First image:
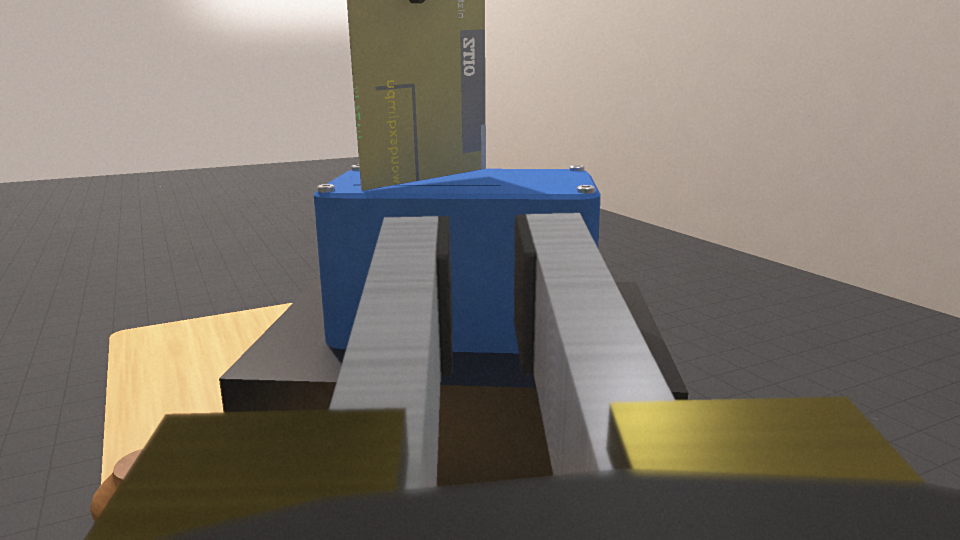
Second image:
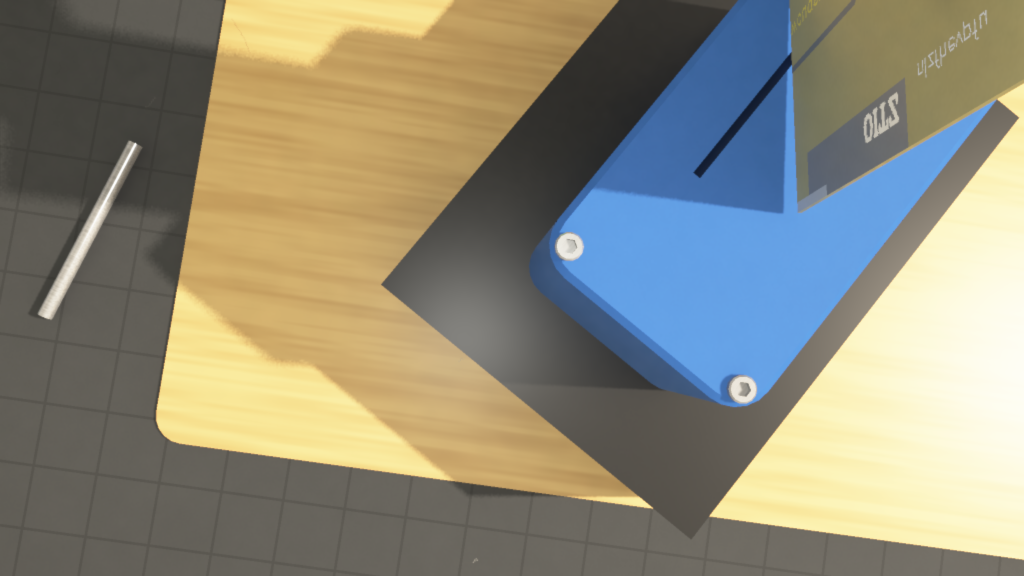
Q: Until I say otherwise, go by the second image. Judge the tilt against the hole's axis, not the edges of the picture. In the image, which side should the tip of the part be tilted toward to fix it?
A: Left
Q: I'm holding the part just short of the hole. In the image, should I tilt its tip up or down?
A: Up
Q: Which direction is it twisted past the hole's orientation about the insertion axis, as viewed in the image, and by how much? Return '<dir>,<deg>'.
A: counterclockwise,39
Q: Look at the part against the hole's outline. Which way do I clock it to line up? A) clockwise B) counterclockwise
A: A
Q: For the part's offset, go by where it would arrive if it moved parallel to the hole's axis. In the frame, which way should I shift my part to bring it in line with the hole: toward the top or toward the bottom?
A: top
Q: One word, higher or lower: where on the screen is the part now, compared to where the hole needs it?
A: lower
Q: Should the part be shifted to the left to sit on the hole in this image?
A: Yes
